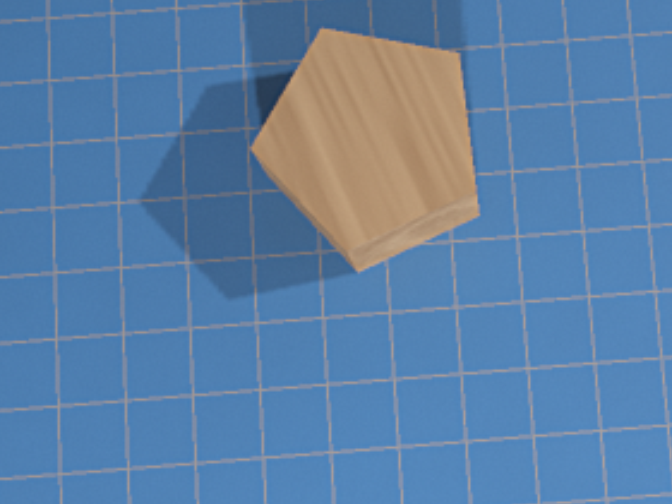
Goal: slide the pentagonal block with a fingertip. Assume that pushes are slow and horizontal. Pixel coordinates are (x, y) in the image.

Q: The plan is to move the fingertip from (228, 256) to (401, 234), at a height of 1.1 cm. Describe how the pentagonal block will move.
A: It slides, and turns counterclockwise by about 40° (seen from above).

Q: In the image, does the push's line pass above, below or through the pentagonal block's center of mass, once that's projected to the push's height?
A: Below it

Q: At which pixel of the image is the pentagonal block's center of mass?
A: (375, 148)

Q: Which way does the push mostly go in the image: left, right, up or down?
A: right
